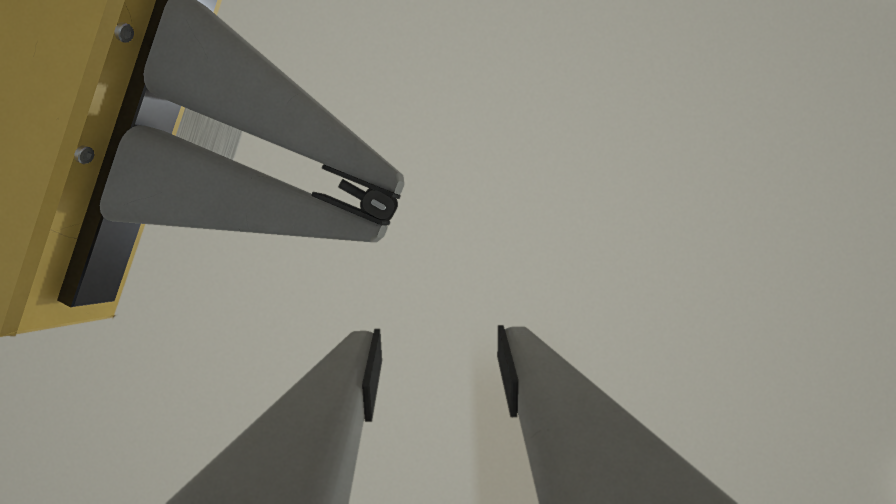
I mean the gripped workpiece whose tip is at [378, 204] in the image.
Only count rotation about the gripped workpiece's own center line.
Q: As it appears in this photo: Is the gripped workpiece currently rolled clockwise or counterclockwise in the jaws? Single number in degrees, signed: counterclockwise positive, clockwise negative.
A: -8

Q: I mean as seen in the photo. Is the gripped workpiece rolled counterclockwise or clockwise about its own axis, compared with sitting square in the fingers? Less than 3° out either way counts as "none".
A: Clockwise
